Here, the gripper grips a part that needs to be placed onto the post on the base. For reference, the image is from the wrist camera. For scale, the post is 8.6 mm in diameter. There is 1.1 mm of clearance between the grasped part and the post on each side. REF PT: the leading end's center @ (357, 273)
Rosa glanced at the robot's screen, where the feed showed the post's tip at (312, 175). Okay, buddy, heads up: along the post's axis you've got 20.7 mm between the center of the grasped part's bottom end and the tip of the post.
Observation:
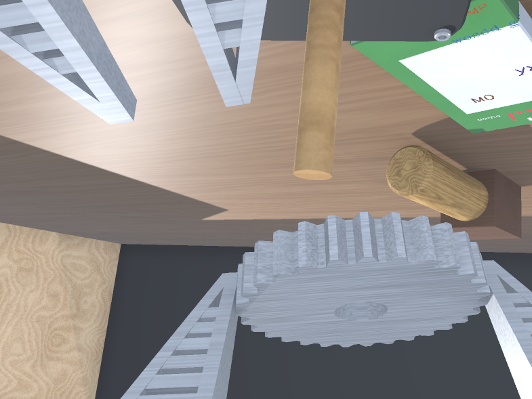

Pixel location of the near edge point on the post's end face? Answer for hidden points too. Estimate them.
(311, 169)
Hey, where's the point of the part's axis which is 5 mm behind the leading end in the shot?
(359, 296)
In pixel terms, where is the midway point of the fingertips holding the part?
(357, 274)
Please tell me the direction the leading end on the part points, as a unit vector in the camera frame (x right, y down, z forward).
[-0.03, -0.84, 0.54]
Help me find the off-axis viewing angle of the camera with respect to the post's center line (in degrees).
74.9
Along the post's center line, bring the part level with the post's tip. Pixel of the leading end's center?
(364, 177)
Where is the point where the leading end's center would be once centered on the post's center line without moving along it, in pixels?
(304, 269)
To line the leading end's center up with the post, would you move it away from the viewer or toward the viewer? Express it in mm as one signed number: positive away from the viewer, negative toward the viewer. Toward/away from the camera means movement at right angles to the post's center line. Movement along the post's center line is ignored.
1.1
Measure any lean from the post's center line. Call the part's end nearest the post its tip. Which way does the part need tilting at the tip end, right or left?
Right
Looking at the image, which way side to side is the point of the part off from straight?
Left
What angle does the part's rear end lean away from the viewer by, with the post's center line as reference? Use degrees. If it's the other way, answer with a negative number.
-20.7
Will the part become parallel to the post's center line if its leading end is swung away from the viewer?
no
